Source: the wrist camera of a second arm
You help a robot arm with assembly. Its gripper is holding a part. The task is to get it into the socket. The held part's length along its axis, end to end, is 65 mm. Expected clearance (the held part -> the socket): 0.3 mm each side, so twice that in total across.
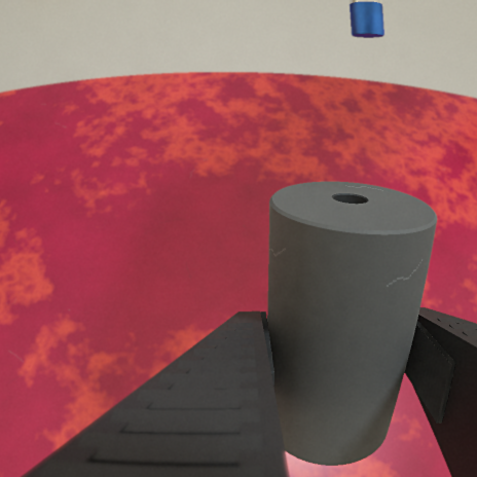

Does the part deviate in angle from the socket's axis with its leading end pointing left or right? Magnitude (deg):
5° right
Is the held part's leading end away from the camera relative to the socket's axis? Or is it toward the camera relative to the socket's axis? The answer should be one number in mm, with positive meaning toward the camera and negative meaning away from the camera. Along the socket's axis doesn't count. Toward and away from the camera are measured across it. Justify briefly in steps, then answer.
Leading end at [368, 35], socket at [350, 198]
Gap along the axis ≈ 26.9 mm
Pushed straight in, it lands at [358, 198]
Its miss has a component of 1.1 px away from the camera
Scale that way ≈ 1.59 px/mm
Offset = 1.1 / 1.59 = 0.7 mm
Final answer: -0.7
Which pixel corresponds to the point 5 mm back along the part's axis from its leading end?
[365, 5]
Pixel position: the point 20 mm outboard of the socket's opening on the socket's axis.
[357, 77]
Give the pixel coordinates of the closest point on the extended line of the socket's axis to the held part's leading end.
[358, 34]
